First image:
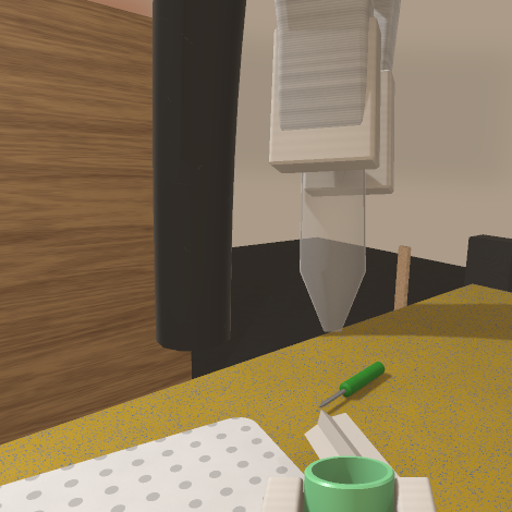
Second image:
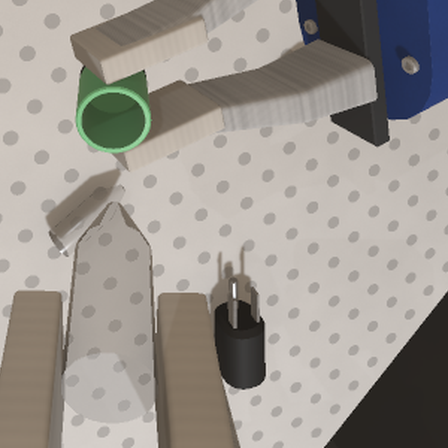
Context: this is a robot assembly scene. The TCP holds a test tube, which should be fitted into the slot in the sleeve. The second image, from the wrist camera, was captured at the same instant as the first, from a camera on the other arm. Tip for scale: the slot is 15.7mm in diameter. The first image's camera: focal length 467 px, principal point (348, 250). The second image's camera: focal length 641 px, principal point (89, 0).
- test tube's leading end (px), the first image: (332, 331)
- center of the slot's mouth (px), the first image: (349, 469)
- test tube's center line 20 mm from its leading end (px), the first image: (332, 239)
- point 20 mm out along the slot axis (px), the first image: (351, 370)
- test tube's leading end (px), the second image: (114, 208)
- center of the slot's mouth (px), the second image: (113, 121)
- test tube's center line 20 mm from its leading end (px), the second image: (112, 283)
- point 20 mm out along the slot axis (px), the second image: (113, 168)
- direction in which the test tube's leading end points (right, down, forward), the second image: [0.06, -0.36, 0.93]
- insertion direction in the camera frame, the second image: [0.03, -0.33, 0.94]
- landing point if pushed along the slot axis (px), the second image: (113, 136)
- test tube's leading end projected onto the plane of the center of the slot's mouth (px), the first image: (329, 467)

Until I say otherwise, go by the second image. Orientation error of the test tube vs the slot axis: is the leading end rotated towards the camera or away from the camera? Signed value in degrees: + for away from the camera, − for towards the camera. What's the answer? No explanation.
-1.5

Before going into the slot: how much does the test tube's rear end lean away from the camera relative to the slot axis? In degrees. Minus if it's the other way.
1.5

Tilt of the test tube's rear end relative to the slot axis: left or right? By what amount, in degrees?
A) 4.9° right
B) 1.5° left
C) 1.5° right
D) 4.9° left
B

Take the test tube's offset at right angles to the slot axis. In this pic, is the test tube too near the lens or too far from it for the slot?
Too far

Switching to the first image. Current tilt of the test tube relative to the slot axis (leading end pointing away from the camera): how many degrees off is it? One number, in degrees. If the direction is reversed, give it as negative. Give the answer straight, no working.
-1.8

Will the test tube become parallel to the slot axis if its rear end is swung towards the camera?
yes
